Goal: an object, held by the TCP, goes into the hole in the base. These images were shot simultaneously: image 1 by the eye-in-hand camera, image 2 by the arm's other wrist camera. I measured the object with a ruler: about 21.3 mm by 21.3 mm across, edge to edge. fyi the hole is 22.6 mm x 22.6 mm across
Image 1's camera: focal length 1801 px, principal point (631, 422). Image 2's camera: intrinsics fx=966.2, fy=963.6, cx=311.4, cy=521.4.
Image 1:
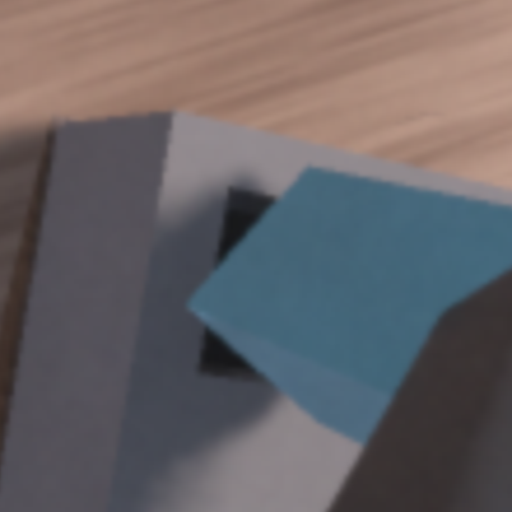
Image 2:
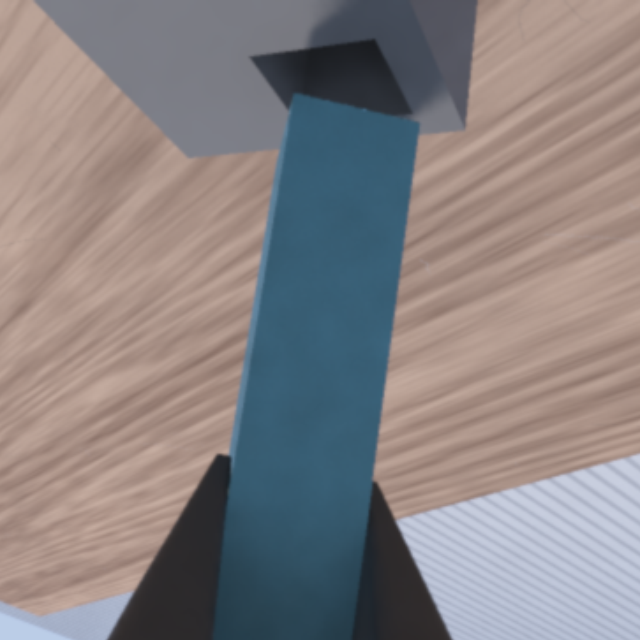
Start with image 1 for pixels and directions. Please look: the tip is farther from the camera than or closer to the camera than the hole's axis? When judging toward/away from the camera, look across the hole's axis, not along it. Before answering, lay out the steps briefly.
Image 1: tip at (310, 295), hole at (300, 296)
Image 2: tip at (344, 141), hole at (334, 86)
Let g be the gap along the axis, d the offset away from image 1's camera, and s the offset downward in image 1
s ≈ -0.3 mm
In image 1 it looks 1.1 mm out along the axis: 0.37 g + 0.93 d = 1.1
In image 2 it looks 8.6 mm out along the axis: 0.86 g + 0.23 d - 0.46 s = 8.6
Solving: g = 10.7 mm, d = -3.1 mm
Final answer: closer
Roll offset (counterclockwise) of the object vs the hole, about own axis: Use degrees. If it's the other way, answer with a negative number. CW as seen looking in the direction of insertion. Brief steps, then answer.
Across its tip, its midline runs from (250, 364) to (369, 227)
Matched to the hole, that would run from (292, 383) to (328, 205)
So it's rolled about 31° clockwise
Final answer: -31
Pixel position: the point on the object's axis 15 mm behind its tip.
(360, 313)
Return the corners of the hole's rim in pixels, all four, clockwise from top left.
(228, 186), (399, 223), (369, 400), (197, 373)
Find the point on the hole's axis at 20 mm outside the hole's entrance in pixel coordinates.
(367, 305)
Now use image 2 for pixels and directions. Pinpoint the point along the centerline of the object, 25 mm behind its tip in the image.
(325, 274)
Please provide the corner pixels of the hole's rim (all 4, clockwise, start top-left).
(248, 56), (375, 38), (413, 113), (299, 126)
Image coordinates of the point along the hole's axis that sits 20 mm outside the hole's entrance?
(322, 193)
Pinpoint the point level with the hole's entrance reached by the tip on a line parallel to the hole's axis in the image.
(351, 84)
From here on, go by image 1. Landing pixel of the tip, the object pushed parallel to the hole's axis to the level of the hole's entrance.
(277, 290)
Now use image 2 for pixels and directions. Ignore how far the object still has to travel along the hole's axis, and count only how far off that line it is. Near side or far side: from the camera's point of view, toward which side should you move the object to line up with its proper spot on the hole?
Far side
